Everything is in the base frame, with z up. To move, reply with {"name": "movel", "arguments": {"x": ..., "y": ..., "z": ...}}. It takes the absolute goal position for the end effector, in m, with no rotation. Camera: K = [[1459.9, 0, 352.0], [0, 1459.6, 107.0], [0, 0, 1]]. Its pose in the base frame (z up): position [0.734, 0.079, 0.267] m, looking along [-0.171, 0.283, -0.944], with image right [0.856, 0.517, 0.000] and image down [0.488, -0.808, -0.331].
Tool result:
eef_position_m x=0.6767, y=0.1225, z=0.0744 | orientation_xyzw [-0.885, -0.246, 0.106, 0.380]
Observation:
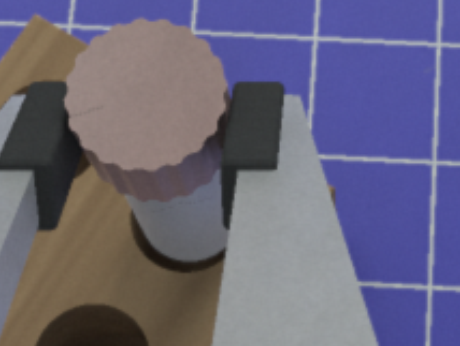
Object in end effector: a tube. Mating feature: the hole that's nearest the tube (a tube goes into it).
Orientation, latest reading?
[-0.885, -0.246, 0.106, 0.380]
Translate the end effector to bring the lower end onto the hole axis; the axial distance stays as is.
{"name": "movel", "arguments": {"x": 0.6762, "y": 0.1219, "z": 0.0744}}
